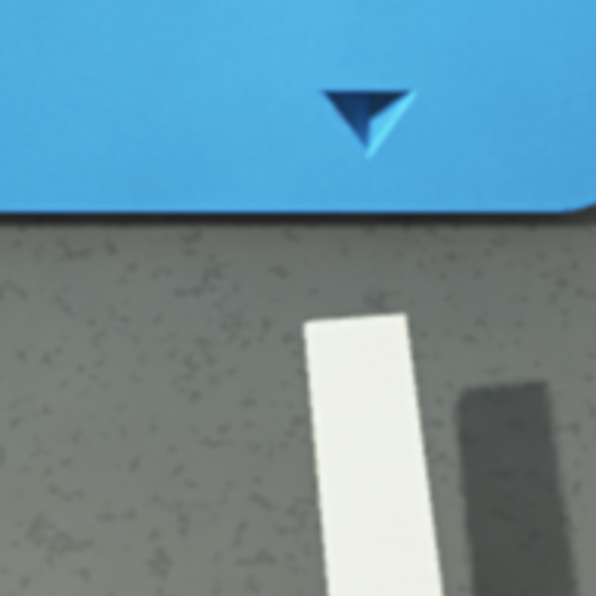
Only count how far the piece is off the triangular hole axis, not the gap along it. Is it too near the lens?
Yes

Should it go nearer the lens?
No

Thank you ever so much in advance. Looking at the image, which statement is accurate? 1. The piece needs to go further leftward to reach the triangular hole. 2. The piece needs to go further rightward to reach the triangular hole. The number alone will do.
2

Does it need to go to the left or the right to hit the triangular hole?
right

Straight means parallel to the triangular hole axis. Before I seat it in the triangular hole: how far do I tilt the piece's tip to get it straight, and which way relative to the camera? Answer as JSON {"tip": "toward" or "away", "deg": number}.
{"tip": "away", "deg": 4}

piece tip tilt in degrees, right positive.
-6

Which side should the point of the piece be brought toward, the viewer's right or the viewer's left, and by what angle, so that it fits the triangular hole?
The viewer's right, 6°
